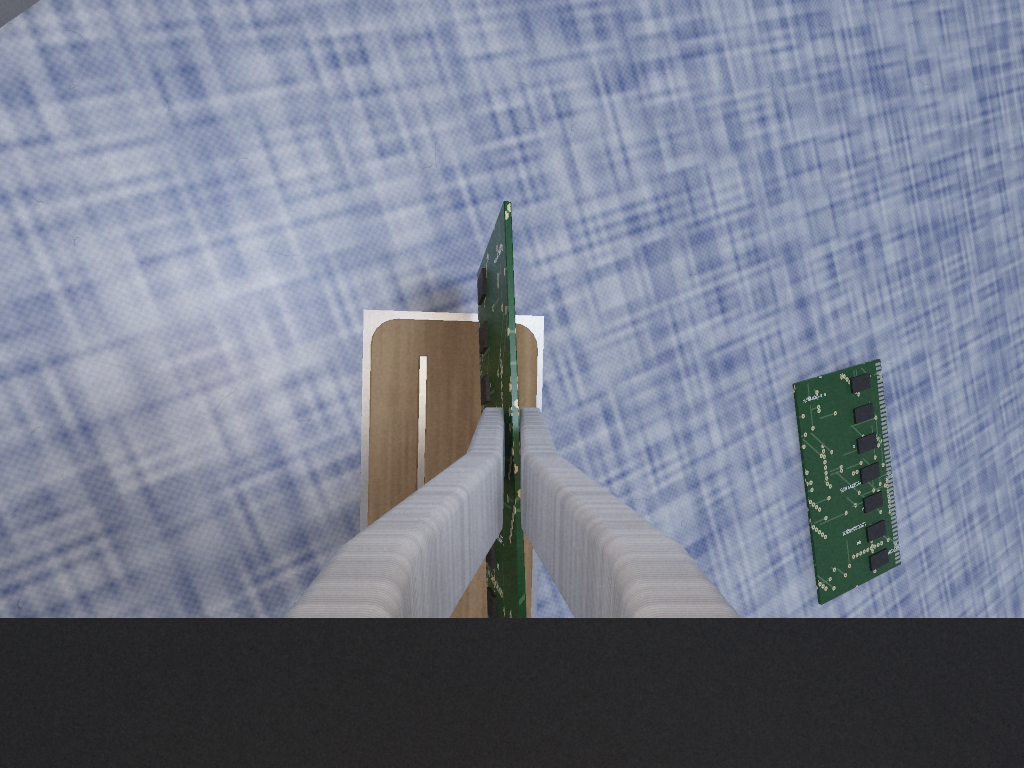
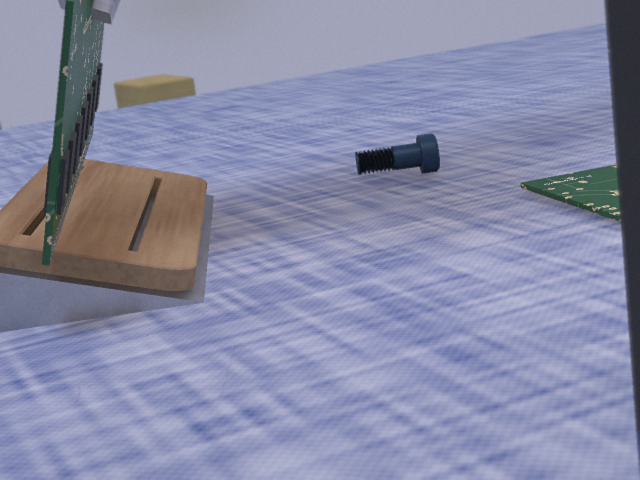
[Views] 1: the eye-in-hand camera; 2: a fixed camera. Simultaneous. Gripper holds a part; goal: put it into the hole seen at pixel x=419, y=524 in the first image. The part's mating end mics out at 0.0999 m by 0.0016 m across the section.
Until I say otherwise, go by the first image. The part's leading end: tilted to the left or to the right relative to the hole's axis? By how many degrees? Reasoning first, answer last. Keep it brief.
Leading end at [484, 442]
50 mm back along its center line: [511, 440]
If it were straight, that would be at [508, 473]
The difference has a component of 3.9 px to the right
At about 4.69 px/mm, that's 3.9 / 4.69 = 0.8 mm
Its rear end leans asin(0.8 / 50) = 1° that way, so its leading end points to the left
Answer: 1° left
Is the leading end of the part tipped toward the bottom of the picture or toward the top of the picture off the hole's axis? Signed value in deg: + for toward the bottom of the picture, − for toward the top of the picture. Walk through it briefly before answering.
Leading end at [484, 442]
50 mm back along its center line: [511, 440]
If it were straight, that would be at [508, 473]
The difference has a component of 32.5 px toward the top of the picture
At about 4.71 px/mm, that's 32.5 / 4.71 = 6.9 mm
Its rear end leans asin(6.9 / 50) = 8° that way, so its leading end points toward the bottom of the picture
Answer: 8
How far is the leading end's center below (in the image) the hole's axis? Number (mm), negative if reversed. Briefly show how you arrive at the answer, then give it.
Leading end at [484, 442], hole at [419, 524]
Gap along the axis ≈ 7.0 mm
Pushed straight in, it lands at [482, 439]
Its miss has a component of 83.2 px toward the top of the picture
Scale that way ≈ 3.32 px/mm
Offset = 83.2 / 3.32 = 25.1 mm
Answer: -25.1
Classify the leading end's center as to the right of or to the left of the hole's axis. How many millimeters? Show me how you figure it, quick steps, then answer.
Leading end at [484, 442], hole at [419, 524]
Gap along the axis ≈ 7.0 mm
Pushed straight in, it lands at [482, 439]
Its miss has a component of 62.8 px to the right
Scale that way ≈ 3.35 px/mm
Offset = 62.8 / 3.35 = 18.7 mm
Answer: 18.7 mm right
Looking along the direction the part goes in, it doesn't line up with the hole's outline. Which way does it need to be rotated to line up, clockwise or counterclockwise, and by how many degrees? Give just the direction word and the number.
clockwise 2
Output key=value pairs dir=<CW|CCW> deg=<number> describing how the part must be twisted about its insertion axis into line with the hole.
dir=CW deg=2
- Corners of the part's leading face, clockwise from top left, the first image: [477, 283], [482, 283], [492, 610], [487, 611]
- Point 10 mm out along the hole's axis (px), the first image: [419, 533]
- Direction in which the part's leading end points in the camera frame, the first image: [-0.16, 0.10, 0.98]
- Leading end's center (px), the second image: [71, 189]
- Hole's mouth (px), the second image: [147, 208]
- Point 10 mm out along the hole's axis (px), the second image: [152, 172]
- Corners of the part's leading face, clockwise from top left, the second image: [86, 136], [92, 137], [50, 261], [43, 260]
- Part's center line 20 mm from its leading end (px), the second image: [78, 112]
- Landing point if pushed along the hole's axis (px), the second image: [67, 217]
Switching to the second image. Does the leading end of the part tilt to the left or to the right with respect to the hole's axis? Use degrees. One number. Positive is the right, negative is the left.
1
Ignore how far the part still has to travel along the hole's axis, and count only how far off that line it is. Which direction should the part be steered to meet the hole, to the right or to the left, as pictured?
It should be steered to the right.
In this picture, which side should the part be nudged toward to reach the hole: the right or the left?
It should be nudged toward the right.
